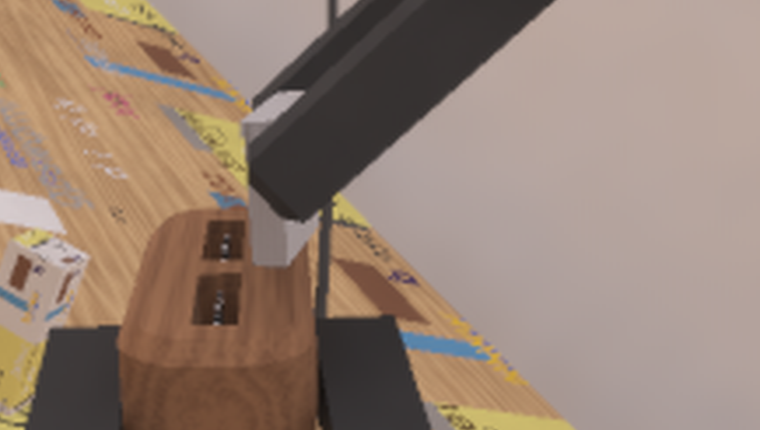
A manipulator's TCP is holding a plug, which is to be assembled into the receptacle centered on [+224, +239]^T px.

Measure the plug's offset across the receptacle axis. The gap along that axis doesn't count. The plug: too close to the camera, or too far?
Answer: Too close
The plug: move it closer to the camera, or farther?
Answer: Farther
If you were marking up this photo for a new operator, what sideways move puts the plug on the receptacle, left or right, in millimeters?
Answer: Left, 8.1 mm
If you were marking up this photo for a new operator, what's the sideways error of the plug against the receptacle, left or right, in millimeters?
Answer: Right, 8.1 mm
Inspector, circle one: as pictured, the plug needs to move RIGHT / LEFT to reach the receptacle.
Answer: Left
